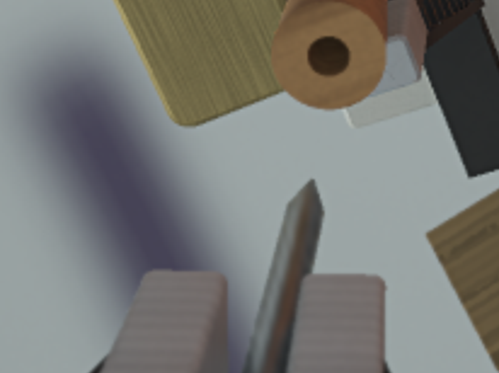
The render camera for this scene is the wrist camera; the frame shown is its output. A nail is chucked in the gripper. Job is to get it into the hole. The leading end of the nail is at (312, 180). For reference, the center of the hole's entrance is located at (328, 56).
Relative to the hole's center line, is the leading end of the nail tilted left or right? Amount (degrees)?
right, 2°

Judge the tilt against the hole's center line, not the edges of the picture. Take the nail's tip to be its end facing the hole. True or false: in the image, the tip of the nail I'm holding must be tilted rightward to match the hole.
False

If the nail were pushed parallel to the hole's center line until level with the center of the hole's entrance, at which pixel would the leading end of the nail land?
(315, 160)

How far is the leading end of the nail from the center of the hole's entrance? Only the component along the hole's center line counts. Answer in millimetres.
4.2 mm

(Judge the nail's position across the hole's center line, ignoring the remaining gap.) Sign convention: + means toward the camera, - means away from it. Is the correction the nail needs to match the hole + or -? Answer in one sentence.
The correction is +.

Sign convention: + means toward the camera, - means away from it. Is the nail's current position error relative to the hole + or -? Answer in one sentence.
The error is -.

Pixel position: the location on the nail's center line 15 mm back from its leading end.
(290, 273)

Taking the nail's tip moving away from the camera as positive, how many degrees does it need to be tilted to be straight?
2°

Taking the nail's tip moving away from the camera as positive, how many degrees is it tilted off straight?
-2°
